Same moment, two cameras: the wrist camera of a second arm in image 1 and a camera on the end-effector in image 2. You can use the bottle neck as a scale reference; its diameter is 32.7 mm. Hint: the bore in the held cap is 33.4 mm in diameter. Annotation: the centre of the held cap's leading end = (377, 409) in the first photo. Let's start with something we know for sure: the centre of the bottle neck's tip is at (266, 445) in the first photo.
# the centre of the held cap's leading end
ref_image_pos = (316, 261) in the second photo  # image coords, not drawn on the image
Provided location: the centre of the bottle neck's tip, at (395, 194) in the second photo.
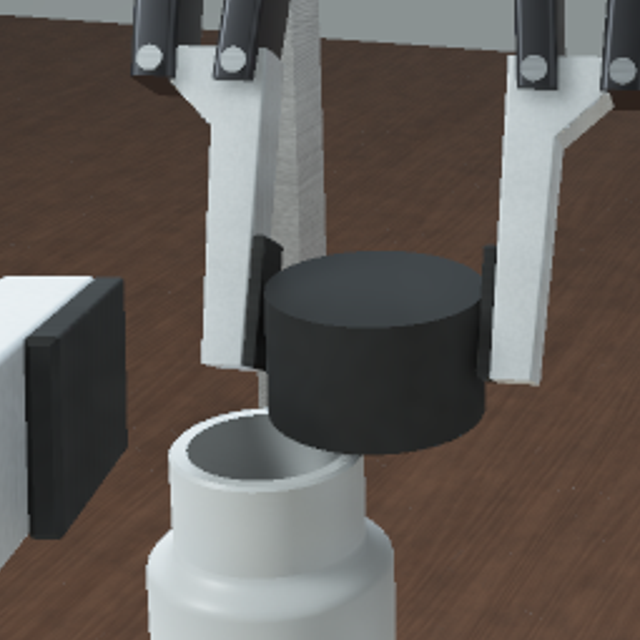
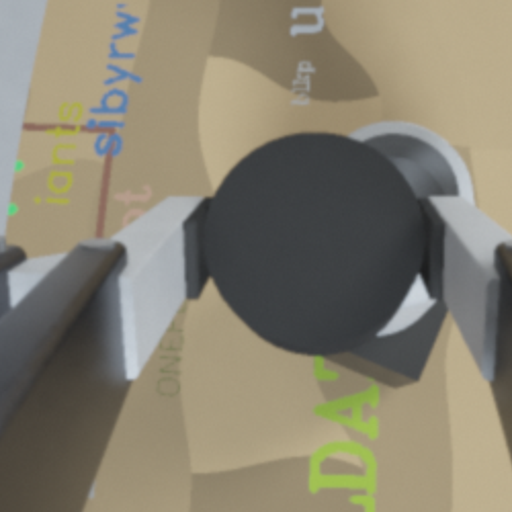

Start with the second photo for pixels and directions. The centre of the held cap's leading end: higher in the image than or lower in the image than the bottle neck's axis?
lower
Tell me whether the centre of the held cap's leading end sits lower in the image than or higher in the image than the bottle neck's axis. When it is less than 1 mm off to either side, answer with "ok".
lower
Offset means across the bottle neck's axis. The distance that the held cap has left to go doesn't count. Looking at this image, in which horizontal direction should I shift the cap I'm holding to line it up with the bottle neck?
To the right.
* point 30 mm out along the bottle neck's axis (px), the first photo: (259, 277)
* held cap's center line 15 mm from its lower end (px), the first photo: (375, 328)
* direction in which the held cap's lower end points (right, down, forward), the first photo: [0.00, 0.96, 0.28]
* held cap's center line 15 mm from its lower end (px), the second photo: (315, 245)
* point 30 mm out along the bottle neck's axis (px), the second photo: (410, 145)
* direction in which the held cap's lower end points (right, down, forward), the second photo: [0.01, 0.34, 0.94]
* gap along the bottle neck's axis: 1 mm
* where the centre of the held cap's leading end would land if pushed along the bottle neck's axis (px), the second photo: (316, 262)
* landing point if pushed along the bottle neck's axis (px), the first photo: (377, 416)
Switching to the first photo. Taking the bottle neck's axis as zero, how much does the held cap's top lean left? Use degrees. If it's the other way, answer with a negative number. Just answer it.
0
